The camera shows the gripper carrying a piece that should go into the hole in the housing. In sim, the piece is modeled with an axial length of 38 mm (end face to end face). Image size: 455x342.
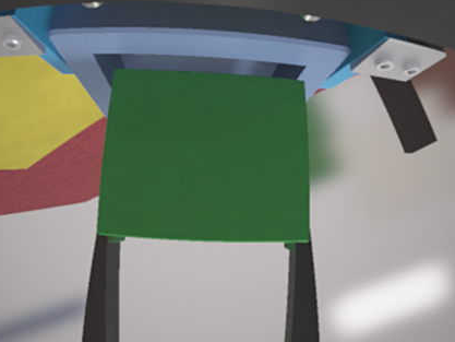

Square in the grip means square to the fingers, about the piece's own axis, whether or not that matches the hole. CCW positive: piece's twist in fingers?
-9°

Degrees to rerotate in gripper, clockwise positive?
-9°

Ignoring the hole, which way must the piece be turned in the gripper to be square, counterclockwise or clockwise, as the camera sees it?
It must be turned counterclockwise in the gripper.

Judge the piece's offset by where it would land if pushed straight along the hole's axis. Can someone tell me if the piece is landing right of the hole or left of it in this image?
It's landing right of it.

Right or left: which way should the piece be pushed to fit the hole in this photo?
It should be pushed to the left.
